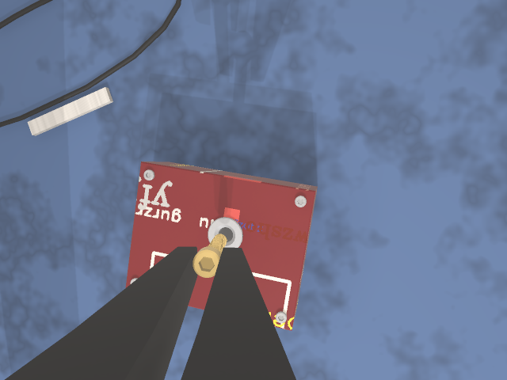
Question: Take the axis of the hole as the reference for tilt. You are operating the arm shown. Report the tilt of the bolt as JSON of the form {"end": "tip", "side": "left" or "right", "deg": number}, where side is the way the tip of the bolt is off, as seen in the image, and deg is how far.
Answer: {"end": "tip", "side": "left", "deg": 10}

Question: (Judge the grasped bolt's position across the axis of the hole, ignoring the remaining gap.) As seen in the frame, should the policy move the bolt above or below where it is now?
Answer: Above
